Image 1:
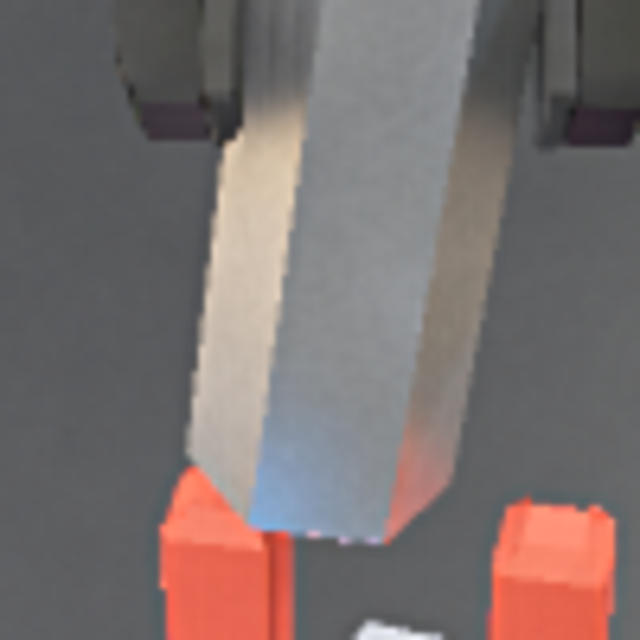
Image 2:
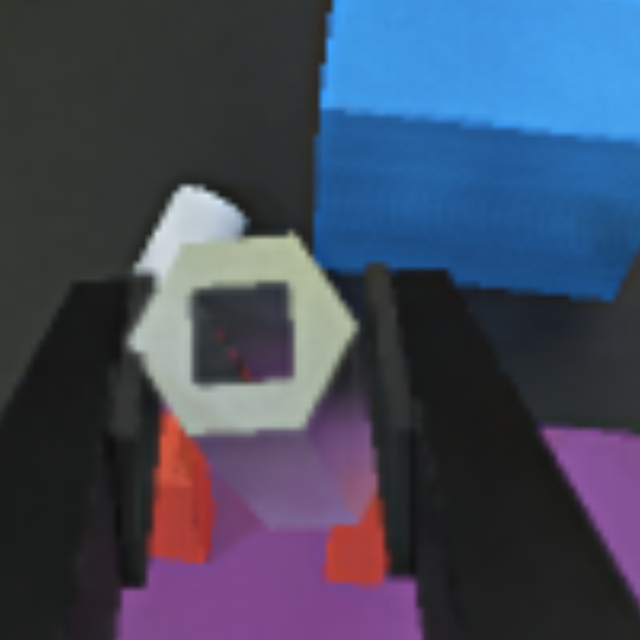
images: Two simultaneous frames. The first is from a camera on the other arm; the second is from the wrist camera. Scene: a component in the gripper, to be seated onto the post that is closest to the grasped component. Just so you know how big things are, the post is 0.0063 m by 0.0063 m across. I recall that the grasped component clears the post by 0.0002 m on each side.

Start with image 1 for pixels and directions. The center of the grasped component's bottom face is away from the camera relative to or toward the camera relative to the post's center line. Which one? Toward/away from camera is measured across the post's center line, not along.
Toward
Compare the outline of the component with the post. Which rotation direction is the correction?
Clockwise
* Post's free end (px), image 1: [225, 490]
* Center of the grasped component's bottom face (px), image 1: [318, 472]
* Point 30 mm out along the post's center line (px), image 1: [209, 36]
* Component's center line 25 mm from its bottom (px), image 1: [378, 87]
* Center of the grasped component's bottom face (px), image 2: [311, 454]
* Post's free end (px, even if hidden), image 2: [373, 470]
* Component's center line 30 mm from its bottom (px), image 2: [262, 370]
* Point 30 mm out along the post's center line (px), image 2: [393, 372]
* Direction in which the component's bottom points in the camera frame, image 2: [0.16, 0.38, 0.91]
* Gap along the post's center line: 2.2 mm
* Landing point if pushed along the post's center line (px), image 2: [311, 460]
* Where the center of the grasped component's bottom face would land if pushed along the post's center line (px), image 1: [319, 503]
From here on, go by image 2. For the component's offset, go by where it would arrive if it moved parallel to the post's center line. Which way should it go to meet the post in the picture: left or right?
Right
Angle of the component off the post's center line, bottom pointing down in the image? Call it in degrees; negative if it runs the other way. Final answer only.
-3
